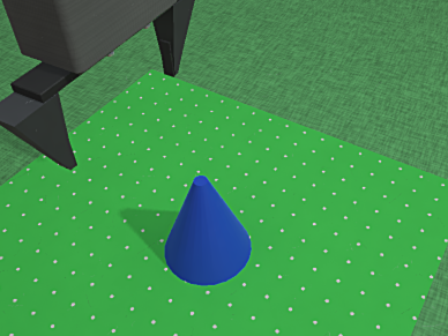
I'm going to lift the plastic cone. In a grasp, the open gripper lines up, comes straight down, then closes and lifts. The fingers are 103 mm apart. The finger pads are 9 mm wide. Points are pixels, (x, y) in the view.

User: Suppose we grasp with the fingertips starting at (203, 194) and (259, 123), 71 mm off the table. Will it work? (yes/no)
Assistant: no
